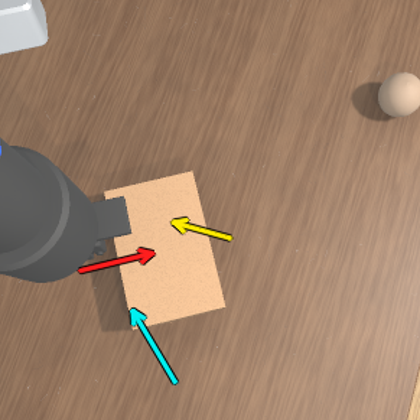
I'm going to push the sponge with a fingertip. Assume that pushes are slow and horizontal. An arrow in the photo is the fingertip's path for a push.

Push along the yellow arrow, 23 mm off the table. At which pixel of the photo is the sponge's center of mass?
(165, 251)

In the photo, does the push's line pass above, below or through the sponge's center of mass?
Above it

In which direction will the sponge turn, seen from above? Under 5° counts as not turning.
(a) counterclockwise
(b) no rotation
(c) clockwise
a
